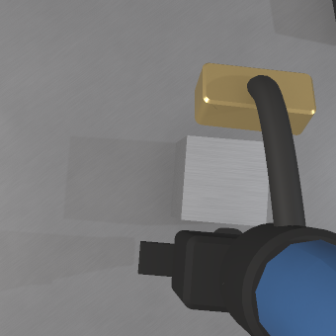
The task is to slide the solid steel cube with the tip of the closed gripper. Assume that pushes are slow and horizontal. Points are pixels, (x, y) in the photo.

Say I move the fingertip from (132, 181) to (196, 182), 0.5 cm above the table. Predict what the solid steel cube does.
It slides along with almost no turn.

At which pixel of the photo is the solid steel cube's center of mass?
(217, 181)

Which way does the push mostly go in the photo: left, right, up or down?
right
